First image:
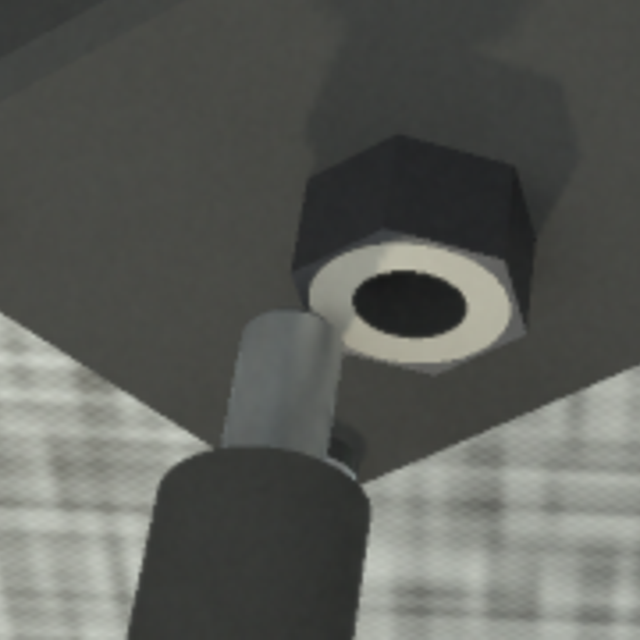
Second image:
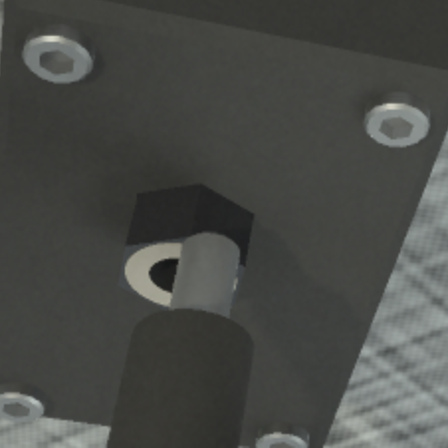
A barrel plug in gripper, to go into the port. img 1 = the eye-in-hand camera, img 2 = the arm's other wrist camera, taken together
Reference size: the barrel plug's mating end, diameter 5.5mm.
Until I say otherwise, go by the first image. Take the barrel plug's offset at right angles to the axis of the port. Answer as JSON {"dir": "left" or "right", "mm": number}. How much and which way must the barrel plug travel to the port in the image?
{"dir": "right", "mm": 5.9}
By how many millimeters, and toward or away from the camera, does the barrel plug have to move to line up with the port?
3.3 mm toward the camera.
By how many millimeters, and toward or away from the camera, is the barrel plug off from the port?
3.3 mm away from the camera.
